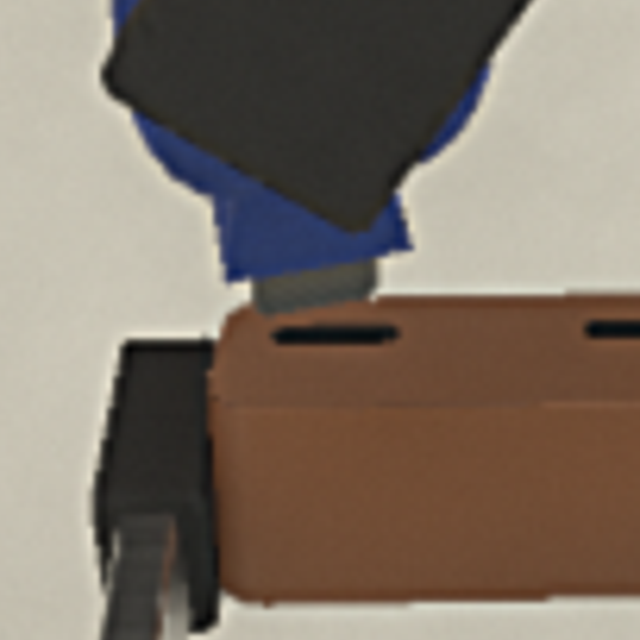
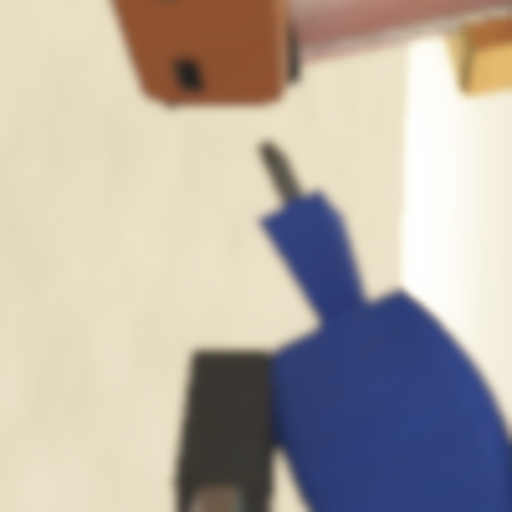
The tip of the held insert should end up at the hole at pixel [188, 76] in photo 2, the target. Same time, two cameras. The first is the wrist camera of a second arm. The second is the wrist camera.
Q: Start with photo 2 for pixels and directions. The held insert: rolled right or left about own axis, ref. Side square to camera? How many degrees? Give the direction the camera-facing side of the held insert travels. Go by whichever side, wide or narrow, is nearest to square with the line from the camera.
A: Hard to tell from this view: somewhere between 11° left and 18° right. I'd look again from closer, or from another side.

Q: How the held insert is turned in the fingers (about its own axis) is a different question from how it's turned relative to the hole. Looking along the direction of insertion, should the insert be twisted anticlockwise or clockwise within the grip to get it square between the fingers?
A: clockwise

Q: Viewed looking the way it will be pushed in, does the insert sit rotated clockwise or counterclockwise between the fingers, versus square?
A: counterclockwise

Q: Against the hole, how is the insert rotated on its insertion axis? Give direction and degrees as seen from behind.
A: Anticlockwise 12°

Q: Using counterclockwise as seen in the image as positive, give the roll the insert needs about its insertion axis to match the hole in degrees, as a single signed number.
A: -12
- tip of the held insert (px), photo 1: (316, 296)
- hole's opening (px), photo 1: (335, 334)
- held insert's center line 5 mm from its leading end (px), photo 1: (313, 250)
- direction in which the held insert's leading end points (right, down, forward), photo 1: [-0.02, 0.73, 0.68]
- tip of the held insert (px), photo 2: (272, 152)
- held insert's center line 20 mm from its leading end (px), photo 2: (351, 330)
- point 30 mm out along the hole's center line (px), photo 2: (171, 367)
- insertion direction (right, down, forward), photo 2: [0.00, -0.93, 0.38]
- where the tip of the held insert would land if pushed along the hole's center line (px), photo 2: (274, 79)
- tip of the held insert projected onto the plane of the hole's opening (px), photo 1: (320, 400)
